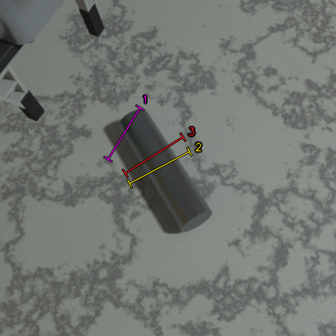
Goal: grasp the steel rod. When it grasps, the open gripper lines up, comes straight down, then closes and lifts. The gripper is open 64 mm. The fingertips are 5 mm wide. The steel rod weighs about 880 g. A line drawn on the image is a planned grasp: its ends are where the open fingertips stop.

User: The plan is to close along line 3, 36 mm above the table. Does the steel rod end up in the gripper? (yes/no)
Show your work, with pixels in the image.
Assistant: Open fingertips: (125, 173) and (182, 137)
Way in: clear.
Between the pads: nothing. They close 3 mm short of it.
Answer: no
